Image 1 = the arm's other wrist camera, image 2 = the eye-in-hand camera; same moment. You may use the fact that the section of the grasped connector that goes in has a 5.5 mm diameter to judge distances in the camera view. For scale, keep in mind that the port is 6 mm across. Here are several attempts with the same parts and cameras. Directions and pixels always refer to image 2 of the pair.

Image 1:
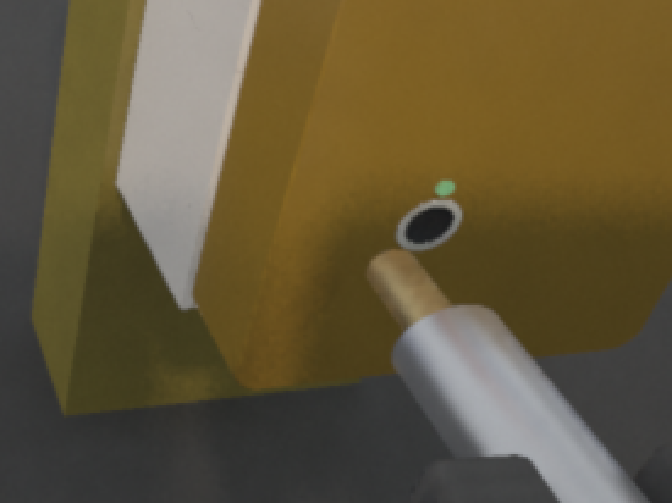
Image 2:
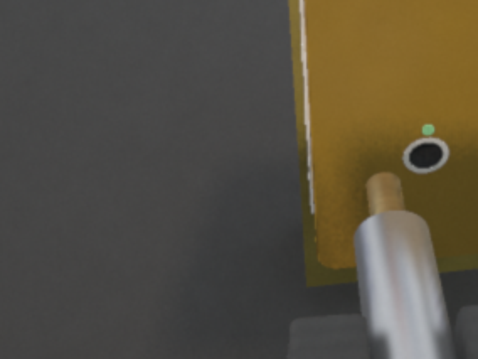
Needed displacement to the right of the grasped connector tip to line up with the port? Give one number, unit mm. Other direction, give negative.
8.0
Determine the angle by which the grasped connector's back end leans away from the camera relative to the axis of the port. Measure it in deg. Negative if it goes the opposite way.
1.5

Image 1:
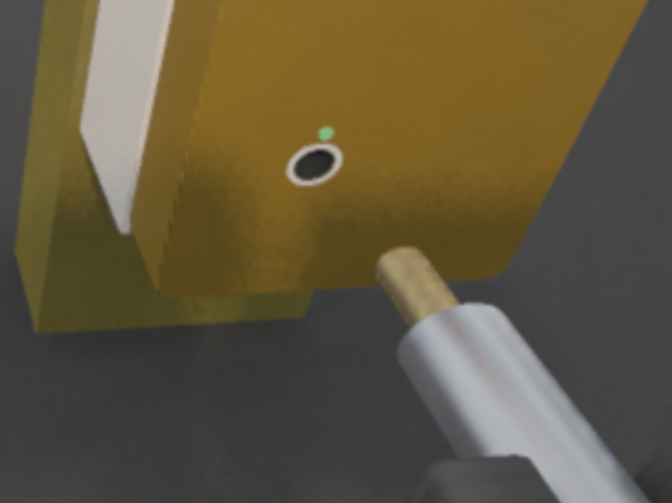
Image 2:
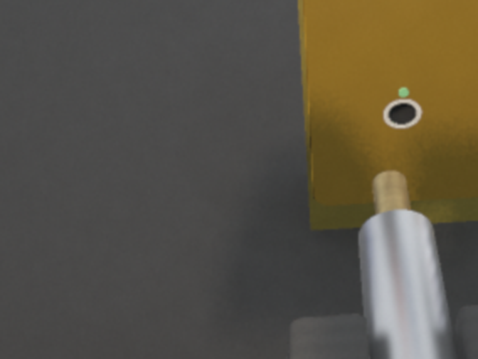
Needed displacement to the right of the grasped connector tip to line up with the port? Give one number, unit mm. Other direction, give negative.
4.3
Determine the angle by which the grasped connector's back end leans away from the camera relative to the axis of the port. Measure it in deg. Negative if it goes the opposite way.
0.0

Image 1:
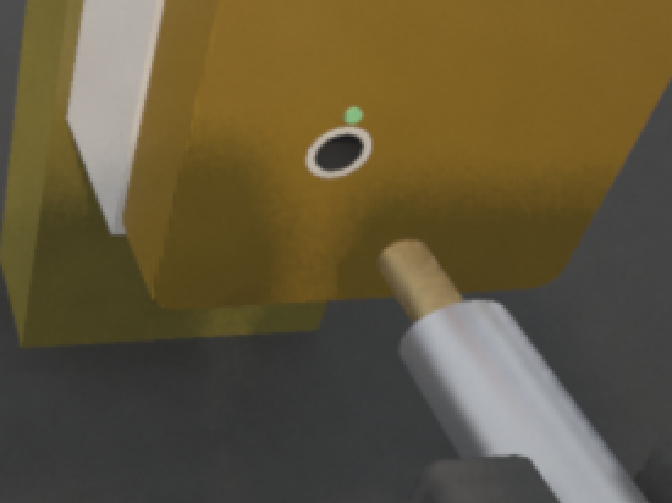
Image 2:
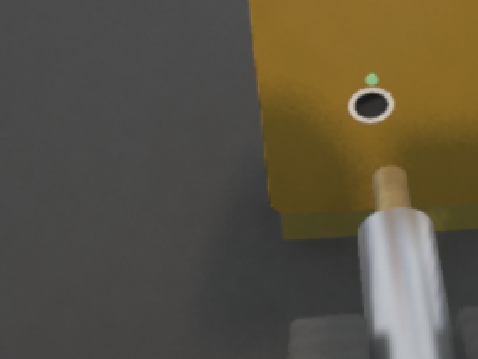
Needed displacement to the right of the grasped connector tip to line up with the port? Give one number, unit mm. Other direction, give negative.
-1.4
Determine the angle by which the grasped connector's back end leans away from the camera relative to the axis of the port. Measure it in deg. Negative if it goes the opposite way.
3.0

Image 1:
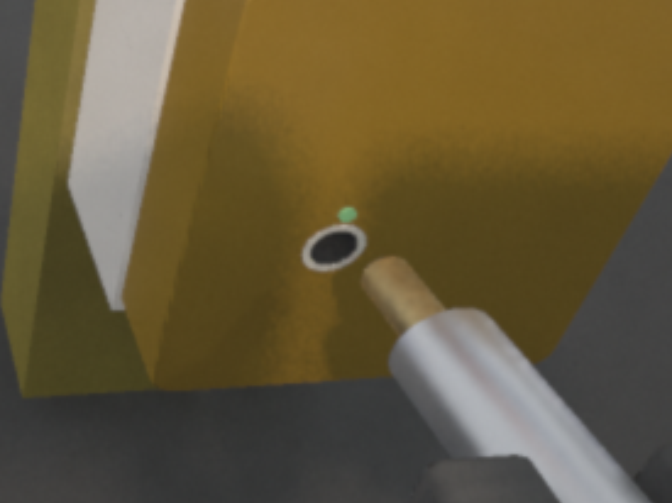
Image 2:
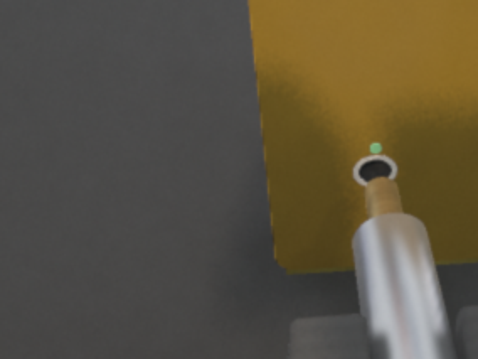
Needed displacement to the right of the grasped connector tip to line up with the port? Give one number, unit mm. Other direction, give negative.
-0.6
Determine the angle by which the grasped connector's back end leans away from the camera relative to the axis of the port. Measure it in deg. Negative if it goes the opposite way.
-2.7

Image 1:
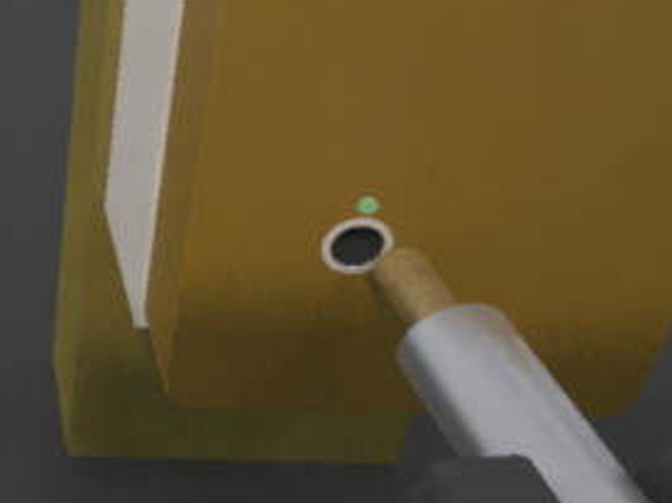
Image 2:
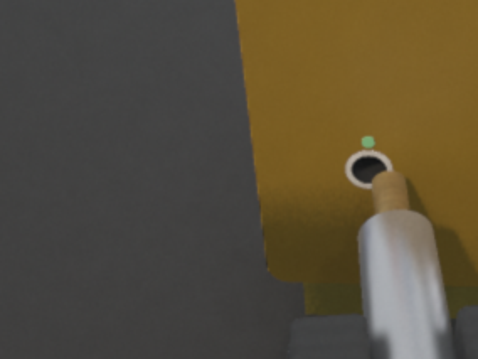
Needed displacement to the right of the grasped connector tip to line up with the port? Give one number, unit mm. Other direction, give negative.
-3.2
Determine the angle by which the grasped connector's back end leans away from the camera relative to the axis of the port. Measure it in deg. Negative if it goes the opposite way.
6.6
